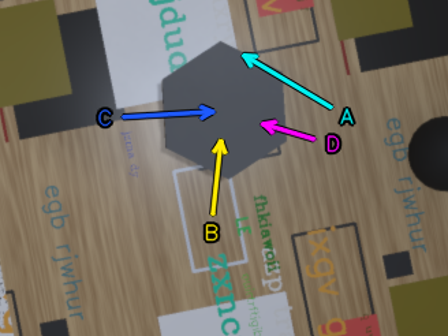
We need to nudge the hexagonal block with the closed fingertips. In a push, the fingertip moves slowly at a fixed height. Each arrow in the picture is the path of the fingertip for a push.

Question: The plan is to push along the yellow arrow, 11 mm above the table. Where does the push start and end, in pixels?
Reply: From (212, 214) to (220, 141)

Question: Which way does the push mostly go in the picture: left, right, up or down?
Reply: up

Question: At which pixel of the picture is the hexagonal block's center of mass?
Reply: (222, 111)

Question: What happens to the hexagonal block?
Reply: It slides along with almost no turn.
